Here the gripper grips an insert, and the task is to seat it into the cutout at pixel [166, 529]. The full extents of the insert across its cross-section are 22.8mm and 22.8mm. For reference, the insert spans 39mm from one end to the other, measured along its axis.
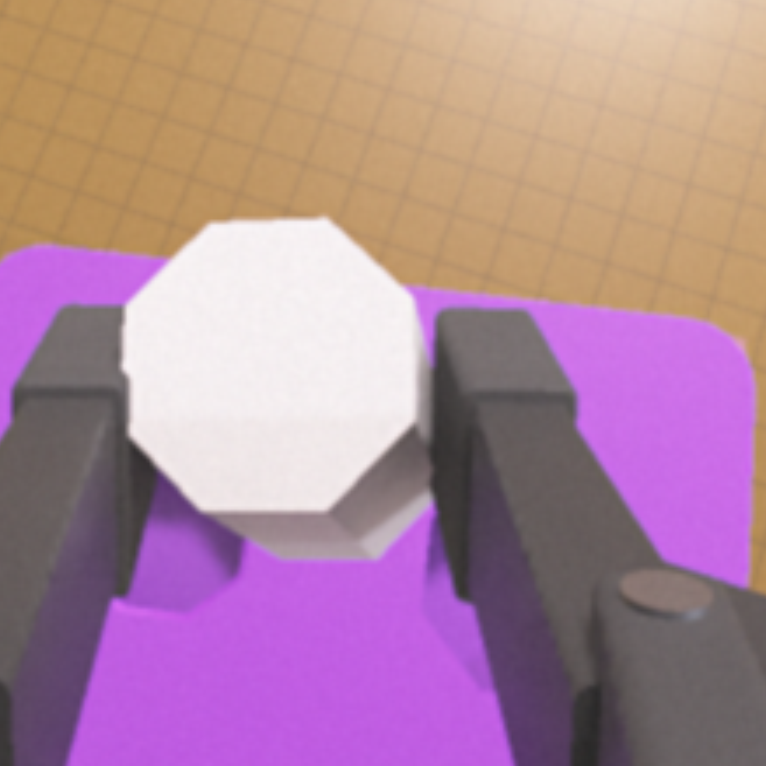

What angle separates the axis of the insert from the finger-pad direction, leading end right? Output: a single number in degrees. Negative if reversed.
9

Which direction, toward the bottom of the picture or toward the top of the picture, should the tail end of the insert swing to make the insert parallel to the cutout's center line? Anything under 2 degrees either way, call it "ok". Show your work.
Leading end at x=329, y=446
30 mm back along its center line: x=284, y=385
If it were straight, that would be at x=316, y=388
The difference has a component of 4.1 px toward the top of the picture
At about 11.9 px/mm, that's 4.1 / 11.9 = 0.3 mm
Its tail end leans asin(0.3 / 30) = 1° that way, so its leading end points toward the bottom of the picture
Answer: ok

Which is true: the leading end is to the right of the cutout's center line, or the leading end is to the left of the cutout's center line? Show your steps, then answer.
Leading end at x=329, y=446, cutout at x=166, y=529
Gap along the axis ≈ 79.6 mm
Pushed straight in, it lands at x=346, y=527
Its miss has a component of 179.8 px right
Scale that way ≈ 6.42 px/mm
Offset = 179.8 / 6.42 = 28.0 mm
Answer: right

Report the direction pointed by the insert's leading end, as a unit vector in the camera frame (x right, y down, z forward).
[0.16, 0.32, 0.93]

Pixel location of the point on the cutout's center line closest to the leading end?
x=59, y=450
